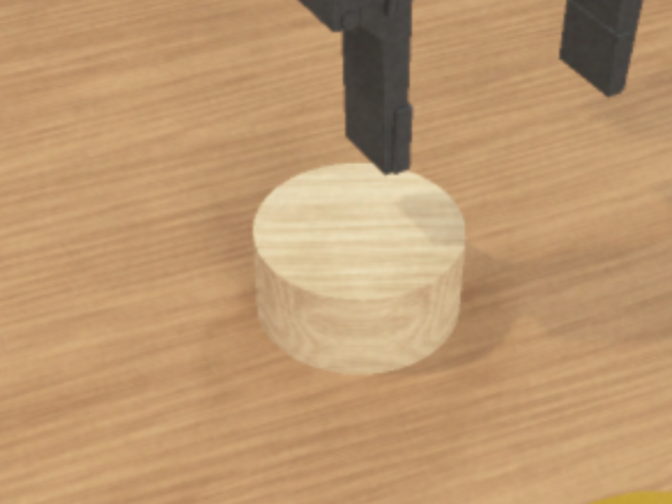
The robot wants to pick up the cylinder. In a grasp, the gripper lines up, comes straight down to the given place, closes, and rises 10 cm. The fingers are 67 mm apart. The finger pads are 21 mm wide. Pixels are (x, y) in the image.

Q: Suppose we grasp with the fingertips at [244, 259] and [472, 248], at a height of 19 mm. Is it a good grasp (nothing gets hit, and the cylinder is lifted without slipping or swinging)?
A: Yes
